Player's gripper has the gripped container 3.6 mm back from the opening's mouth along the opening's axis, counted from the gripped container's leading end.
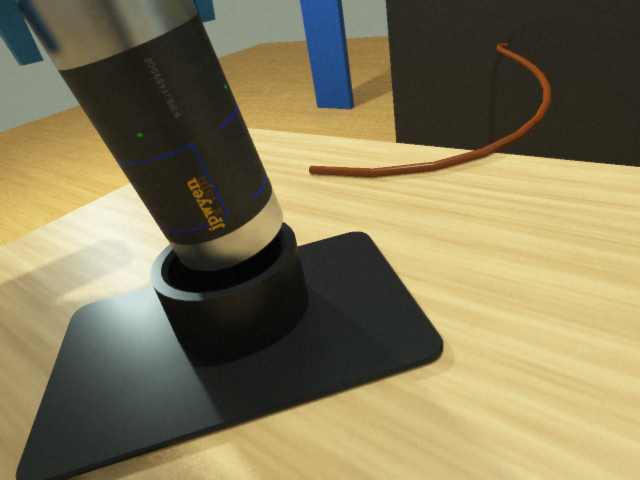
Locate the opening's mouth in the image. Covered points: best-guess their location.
(223, 252)
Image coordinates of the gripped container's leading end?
(232, 235)
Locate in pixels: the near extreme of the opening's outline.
(233, 283)
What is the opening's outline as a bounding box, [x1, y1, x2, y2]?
[166, 222, 280, 289]
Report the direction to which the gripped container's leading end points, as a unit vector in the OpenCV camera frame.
[0.29, 0.76, 0.58]
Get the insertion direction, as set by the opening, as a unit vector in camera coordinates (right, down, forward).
[0.16, 0.84, 0.52]
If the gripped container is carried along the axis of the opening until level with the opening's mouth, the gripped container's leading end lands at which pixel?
(235, 242)
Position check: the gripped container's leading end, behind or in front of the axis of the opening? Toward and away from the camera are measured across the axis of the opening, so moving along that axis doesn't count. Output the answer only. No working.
behind
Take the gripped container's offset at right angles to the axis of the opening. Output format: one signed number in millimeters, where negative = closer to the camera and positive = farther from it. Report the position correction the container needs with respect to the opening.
-5.0
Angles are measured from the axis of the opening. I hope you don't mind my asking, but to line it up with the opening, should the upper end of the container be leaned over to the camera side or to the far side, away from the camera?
Far side
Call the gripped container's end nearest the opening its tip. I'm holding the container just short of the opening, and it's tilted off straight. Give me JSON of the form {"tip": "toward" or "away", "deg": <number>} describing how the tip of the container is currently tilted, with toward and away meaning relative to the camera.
{"tip": "away", "deg": 2.6}
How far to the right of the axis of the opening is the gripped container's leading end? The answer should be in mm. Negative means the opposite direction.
5.6
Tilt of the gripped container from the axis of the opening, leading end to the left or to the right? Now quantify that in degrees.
right, 9.1°
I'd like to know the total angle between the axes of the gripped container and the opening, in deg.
9.4°
